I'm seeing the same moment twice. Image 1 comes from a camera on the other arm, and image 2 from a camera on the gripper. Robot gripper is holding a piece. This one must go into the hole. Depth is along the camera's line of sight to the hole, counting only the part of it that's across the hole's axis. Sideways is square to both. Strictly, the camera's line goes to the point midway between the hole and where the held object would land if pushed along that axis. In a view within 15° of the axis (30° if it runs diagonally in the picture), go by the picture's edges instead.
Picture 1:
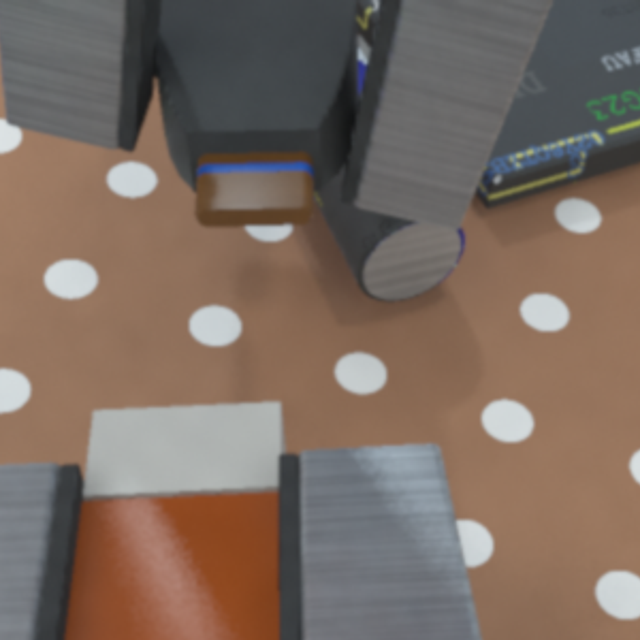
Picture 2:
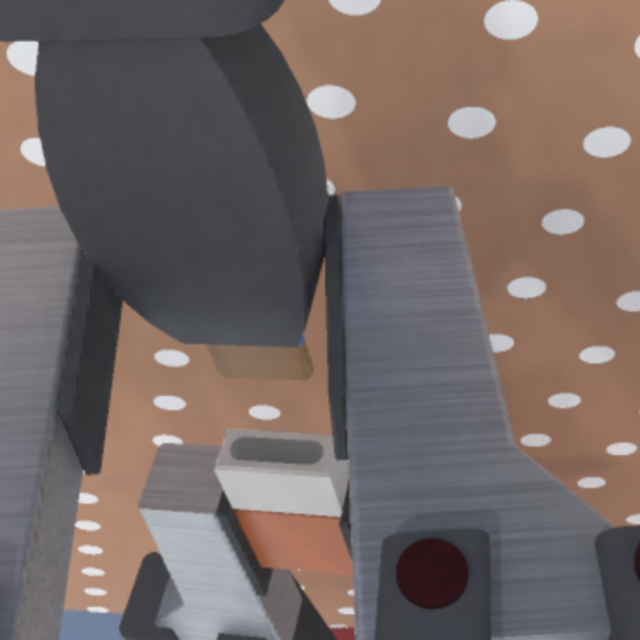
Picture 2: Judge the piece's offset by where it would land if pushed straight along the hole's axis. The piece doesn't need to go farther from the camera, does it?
Yes, it does.
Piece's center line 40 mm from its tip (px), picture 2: [137, 25]
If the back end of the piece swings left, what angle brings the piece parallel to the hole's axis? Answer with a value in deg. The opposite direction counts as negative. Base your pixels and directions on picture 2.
0.2
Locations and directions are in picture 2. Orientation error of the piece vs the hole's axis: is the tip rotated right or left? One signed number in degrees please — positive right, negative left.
-0.2
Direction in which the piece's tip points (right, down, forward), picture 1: [0.06, 0.77, -0.64]
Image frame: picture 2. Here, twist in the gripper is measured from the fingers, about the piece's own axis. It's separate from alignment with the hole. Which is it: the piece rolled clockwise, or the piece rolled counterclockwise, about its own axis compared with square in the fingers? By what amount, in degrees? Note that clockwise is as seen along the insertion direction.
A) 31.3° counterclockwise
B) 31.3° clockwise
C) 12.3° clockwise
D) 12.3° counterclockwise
C
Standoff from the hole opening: 20.5 mm
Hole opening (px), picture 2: [276, 450]
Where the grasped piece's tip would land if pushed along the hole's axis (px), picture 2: [308, 484]
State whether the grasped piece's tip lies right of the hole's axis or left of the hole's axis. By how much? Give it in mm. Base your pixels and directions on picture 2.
Right, 2.0 mm
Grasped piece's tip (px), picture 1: [254, 217]
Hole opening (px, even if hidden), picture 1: [192, 430]
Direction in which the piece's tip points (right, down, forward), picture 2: [0.14, 0.67, 0.73]
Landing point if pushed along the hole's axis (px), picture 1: [251, 386]
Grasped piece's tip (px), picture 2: [266, 371]
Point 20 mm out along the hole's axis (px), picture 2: [231, 339]
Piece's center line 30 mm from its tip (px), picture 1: [259, 30]
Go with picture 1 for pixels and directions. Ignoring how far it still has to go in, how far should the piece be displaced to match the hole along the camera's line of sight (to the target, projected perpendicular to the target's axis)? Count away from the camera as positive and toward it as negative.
+4.7 mm
